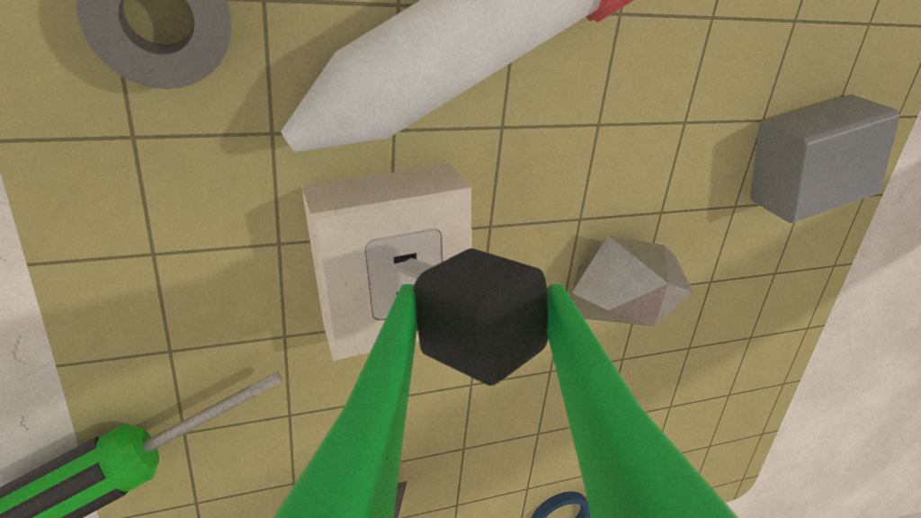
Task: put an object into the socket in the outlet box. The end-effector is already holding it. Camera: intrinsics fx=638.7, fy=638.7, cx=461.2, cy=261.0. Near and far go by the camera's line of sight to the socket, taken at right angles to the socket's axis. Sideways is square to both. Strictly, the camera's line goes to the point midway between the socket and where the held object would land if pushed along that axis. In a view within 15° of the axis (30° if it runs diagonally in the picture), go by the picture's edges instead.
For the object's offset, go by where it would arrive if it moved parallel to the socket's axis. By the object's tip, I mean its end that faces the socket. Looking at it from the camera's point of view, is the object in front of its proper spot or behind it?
front
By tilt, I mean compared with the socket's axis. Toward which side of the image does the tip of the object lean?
Left
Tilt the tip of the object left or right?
Right
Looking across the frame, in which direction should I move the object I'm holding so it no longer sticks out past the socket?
To the right.
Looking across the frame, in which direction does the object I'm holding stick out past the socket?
To the left.
